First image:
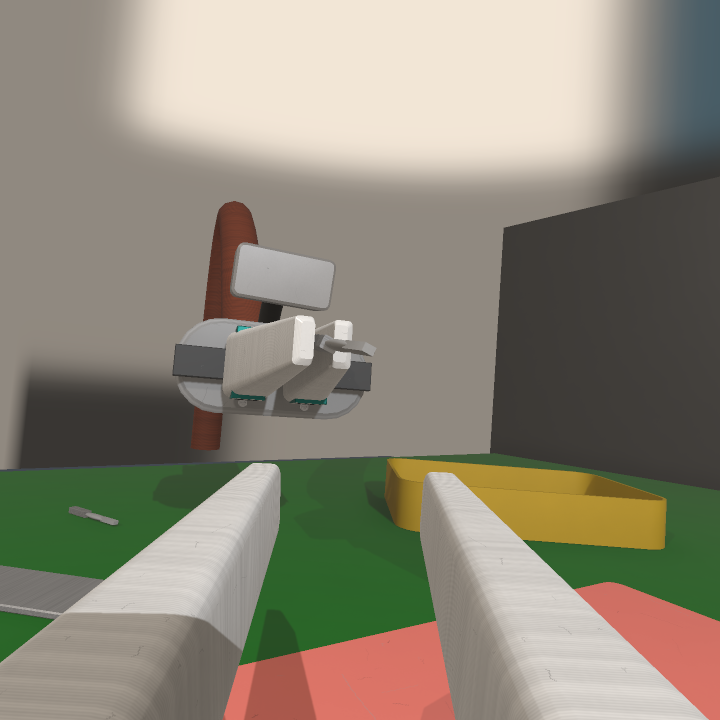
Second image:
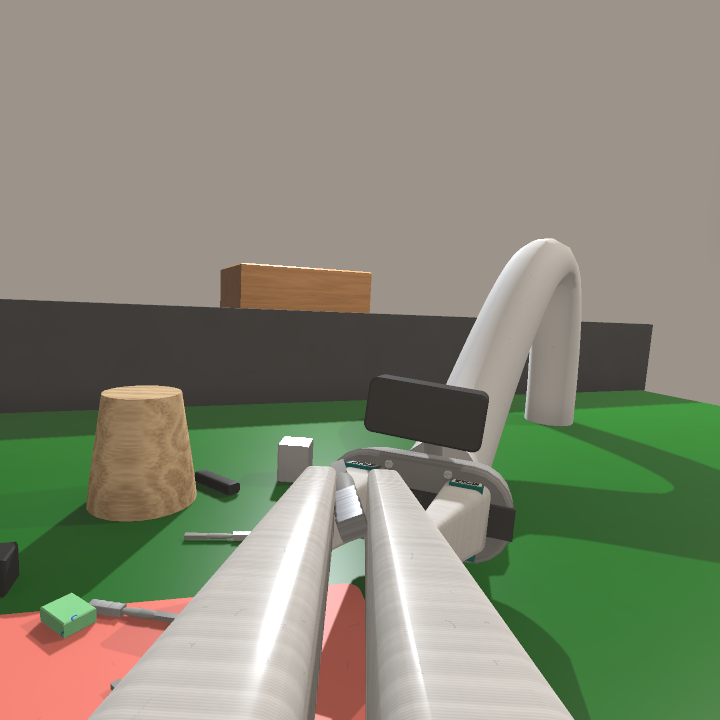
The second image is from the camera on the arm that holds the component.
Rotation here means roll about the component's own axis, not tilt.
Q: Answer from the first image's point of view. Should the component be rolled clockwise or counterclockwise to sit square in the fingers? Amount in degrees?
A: counterclockwise, 21°
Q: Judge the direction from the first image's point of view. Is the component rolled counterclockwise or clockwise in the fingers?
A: clockwise
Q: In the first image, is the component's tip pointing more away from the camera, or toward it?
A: toward
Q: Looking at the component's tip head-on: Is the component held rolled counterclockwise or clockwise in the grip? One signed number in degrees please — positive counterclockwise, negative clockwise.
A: -21
